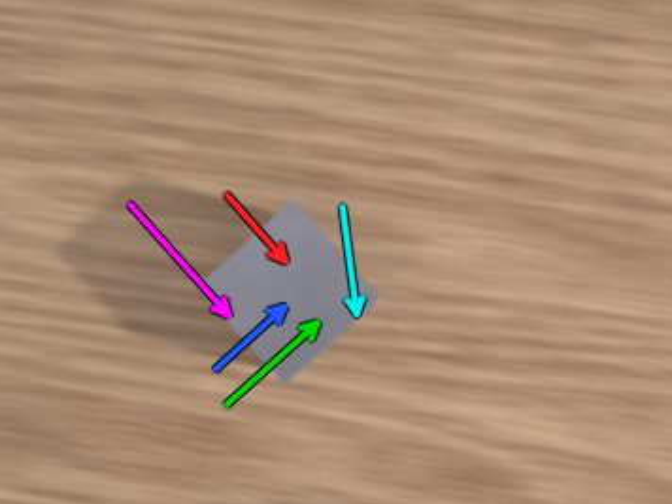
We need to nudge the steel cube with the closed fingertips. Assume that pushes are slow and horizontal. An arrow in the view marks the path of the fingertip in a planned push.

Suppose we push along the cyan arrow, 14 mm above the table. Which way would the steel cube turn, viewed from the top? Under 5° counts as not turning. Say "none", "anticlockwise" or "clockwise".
clockwise

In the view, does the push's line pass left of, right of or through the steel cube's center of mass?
Right of it

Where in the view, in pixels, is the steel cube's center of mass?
(294, 296)

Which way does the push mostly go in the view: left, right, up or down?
down

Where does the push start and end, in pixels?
From (342, 206) to (356, 314)
